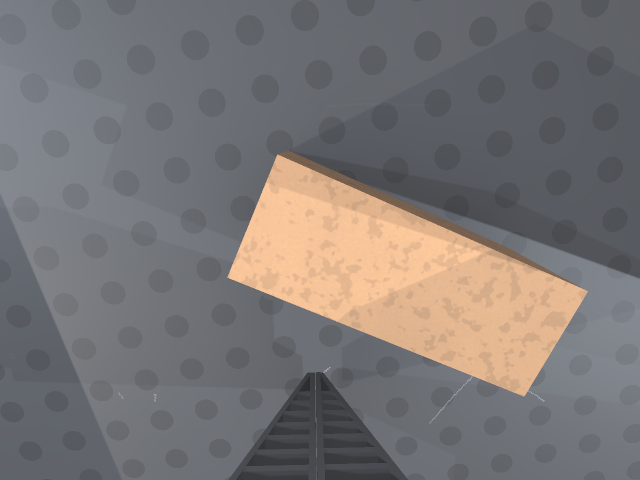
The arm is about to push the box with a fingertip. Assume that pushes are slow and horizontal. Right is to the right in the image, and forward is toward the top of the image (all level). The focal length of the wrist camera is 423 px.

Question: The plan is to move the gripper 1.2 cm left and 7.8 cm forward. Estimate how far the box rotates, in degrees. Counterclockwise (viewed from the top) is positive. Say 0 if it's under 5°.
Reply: -39
